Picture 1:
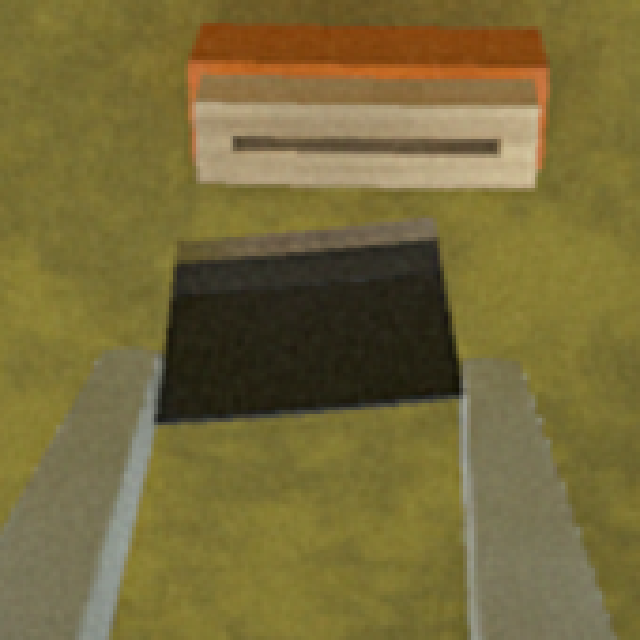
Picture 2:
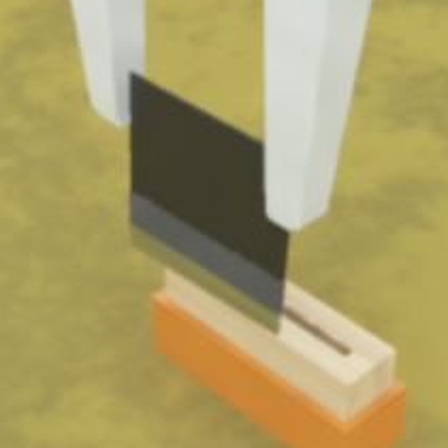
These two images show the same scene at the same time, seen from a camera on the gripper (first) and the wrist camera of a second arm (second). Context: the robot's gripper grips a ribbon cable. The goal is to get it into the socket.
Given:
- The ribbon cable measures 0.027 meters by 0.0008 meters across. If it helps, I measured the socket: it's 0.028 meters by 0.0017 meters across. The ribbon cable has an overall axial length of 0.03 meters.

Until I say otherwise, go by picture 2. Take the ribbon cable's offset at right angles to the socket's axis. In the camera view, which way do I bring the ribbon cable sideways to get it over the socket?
To the right
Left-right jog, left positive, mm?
-10.2 mm
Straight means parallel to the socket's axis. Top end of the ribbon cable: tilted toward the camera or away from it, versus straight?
Toward
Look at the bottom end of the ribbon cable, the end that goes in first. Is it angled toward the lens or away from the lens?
away
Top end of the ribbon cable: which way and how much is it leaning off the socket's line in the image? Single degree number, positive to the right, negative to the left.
3°
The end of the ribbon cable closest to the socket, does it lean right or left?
It leans left.
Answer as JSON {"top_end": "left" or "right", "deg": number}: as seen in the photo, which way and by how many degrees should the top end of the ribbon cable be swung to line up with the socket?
{"top_end": "left", "deg": 3}
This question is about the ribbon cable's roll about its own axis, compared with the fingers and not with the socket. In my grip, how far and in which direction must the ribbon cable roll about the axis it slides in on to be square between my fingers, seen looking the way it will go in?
6° clockwise
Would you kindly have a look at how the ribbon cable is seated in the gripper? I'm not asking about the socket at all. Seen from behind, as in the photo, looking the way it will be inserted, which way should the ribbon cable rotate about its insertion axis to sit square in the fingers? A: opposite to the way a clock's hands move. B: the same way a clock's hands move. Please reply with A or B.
B
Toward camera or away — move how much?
1.4 mm away from the camera.
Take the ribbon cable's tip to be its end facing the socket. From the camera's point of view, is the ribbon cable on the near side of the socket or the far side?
The near side.
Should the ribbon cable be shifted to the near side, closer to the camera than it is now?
No
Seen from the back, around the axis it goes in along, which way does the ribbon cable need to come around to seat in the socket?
Clockwise
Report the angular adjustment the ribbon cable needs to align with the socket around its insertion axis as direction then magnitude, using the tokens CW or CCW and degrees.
CW 6
